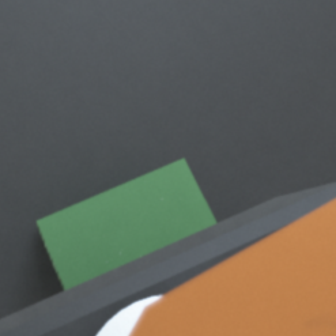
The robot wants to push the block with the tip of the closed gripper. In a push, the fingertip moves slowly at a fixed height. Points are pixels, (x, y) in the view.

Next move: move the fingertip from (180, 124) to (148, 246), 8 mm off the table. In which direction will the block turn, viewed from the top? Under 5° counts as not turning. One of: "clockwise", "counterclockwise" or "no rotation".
clockwise
